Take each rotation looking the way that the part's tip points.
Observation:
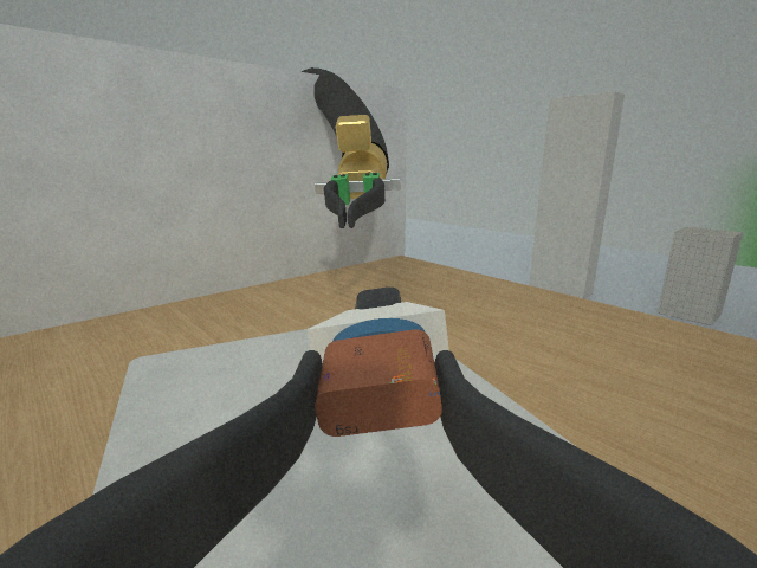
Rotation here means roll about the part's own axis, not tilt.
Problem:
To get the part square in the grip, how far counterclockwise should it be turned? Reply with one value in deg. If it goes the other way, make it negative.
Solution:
-9
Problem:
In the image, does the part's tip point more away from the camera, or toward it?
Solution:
Away
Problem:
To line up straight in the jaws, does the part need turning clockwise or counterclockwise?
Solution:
Clockwise
